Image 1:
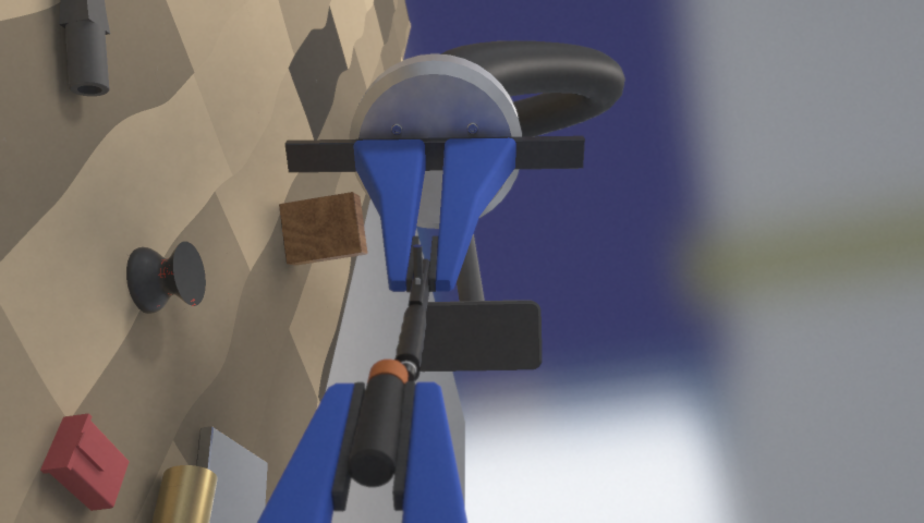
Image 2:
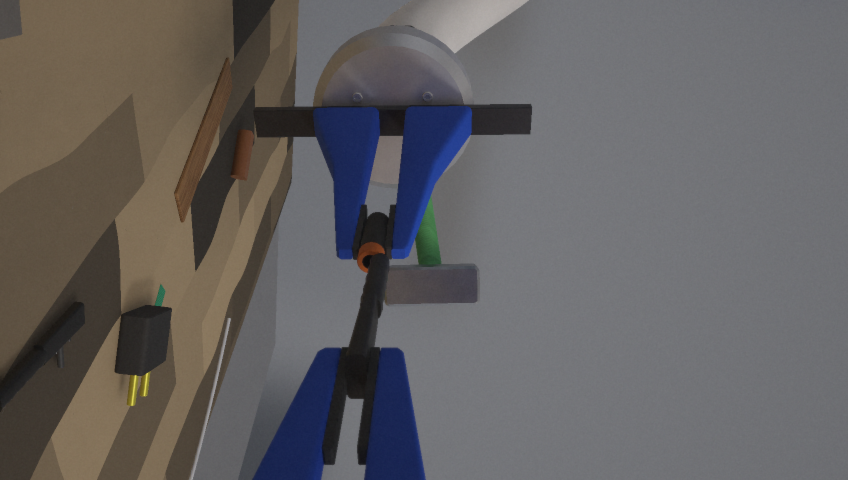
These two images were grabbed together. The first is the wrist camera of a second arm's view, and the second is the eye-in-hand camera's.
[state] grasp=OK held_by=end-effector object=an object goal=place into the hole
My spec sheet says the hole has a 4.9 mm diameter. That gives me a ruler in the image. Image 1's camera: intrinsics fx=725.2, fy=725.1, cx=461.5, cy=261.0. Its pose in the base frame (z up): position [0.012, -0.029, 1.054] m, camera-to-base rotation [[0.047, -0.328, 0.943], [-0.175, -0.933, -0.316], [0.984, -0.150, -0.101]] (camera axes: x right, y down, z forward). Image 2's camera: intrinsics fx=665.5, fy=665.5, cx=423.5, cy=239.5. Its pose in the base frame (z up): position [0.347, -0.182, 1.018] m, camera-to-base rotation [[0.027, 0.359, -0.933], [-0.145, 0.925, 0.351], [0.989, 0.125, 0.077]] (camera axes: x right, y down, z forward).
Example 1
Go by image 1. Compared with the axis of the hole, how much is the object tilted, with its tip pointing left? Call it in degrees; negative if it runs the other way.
+1

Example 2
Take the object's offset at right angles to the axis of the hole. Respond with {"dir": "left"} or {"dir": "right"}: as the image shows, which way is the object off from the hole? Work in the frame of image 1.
{"dir": "right"}

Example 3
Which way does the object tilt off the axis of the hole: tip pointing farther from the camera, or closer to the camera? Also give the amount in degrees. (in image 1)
closer, 4°

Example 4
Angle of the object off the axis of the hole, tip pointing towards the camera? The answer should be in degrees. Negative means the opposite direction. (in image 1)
+4

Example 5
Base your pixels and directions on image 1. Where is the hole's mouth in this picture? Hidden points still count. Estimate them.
(388, 374)

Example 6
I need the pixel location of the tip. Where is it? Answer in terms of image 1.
(404, 378)

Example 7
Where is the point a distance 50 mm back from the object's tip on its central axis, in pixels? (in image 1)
(418, 297)

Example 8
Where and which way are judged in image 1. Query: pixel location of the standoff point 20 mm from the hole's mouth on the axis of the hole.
(396, 332)

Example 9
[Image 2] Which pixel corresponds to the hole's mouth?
(370, 262)

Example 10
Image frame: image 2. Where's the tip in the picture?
(381, 259)

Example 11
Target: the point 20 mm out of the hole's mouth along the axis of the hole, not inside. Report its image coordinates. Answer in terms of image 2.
(364, 292)

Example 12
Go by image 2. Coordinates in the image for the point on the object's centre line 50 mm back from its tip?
(365, 334)

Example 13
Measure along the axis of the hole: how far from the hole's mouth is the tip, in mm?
0.3 mm

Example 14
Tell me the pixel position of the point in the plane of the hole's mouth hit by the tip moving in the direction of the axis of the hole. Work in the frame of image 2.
(381, 258)

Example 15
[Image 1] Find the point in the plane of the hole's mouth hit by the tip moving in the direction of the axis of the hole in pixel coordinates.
(404, 379)
